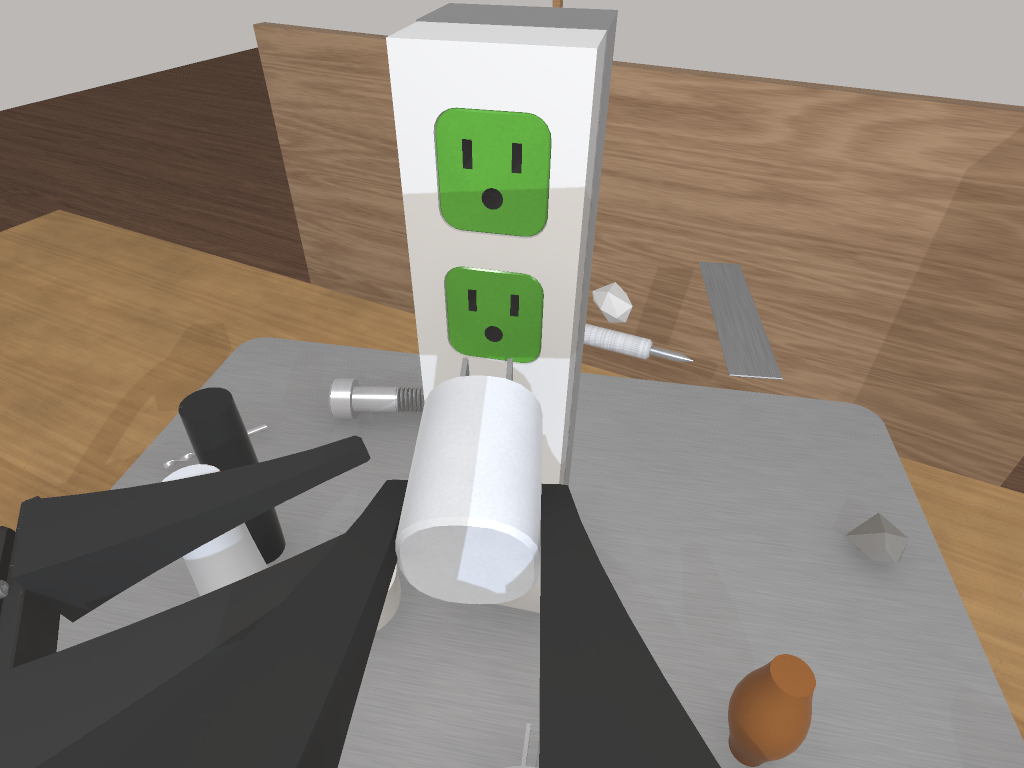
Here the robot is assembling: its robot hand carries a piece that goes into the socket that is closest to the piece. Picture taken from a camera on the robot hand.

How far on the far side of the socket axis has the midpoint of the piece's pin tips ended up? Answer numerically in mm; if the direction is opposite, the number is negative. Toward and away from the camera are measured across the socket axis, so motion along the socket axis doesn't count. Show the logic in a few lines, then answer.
Tip at x=489, y=378, socket at x=493, y=317
Gap along the axis ≈ 14.1 mm
Pushed straight in, it lands at x=499, y=350
Its miss has a component of 27.9 px away from the camera
Scale that way ≈ 2.64 px/mm
Offset = 27.9 / 2.64 = 10.6 mm
Answer: 10.6

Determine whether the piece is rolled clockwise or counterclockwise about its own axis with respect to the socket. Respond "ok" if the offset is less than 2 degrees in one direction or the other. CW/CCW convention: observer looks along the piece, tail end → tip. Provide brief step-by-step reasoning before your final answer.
Across its tip, its midline runs from x=464, y=377 to x=513, y=378
Matched to the socket, that would run from x=464, y=377 to x=513, y=379
So it's rolled about 1° counterclockwise
Answer: ok

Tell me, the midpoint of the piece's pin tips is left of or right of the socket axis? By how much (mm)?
right, 5.6 mm

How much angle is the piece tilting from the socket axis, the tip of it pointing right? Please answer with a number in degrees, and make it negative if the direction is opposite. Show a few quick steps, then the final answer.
Tip at x=489, y=378
50 mm back along its center line: x=472, y=525
If it were straight, that would be at x=437, y=510
The difference has a component of 38.8 px right
At about 4.29 px/mm, that's 38.8 / 4.29 = 9.0 mm
Its tail end leans asin(9.0 / 50) = 10° that way, so its tip points left
Answer: -10

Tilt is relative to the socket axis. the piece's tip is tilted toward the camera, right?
yes
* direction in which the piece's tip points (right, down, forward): [0.05, -0.70, 0.71]
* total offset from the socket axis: 12.0 mm
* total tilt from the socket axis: 11 degrees
